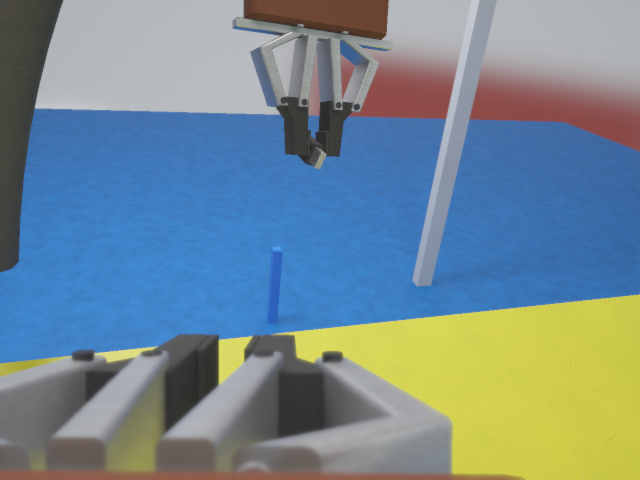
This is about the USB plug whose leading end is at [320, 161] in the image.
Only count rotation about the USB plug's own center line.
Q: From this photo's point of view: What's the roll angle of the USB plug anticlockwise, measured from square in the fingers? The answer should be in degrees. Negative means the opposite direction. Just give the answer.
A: -15

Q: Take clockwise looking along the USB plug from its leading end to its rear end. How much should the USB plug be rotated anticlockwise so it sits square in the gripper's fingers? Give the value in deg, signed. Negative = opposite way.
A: 15

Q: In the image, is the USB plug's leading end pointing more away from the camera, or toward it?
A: Toward
